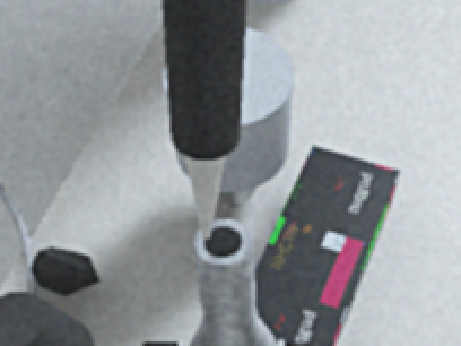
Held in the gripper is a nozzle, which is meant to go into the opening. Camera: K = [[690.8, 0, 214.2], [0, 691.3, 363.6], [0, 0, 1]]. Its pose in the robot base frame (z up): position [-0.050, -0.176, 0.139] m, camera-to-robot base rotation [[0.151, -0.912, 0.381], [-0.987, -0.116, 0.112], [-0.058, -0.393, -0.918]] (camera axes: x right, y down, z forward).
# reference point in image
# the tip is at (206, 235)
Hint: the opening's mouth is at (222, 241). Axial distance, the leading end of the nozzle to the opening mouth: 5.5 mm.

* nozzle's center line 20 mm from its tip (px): (205, 114)
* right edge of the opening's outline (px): (242, 239)
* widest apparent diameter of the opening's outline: 40 px
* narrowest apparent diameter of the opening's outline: 32 px
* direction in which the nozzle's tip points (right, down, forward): [-0.01, 0.48, 0.88]
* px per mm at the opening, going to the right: 7.2
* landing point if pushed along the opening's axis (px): (209, 261)
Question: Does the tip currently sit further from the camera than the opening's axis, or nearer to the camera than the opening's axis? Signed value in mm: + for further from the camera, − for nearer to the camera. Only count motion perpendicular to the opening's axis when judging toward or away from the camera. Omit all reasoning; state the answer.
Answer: -3
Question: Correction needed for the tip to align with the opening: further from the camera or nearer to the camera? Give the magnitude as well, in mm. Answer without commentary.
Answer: 3 mm further
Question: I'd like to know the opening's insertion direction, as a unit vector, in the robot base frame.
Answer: [-0.08, -0.02, -1.00]
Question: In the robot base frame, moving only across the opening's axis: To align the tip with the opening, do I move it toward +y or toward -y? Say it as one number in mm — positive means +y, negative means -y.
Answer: -1
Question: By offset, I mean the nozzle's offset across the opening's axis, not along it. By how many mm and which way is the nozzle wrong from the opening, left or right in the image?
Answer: 2 mm left
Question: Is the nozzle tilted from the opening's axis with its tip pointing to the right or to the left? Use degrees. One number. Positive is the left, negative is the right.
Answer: 4
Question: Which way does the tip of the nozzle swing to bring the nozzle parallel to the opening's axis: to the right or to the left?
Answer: right
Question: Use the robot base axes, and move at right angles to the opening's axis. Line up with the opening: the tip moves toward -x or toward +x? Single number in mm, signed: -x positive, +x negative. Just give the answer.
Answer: -3
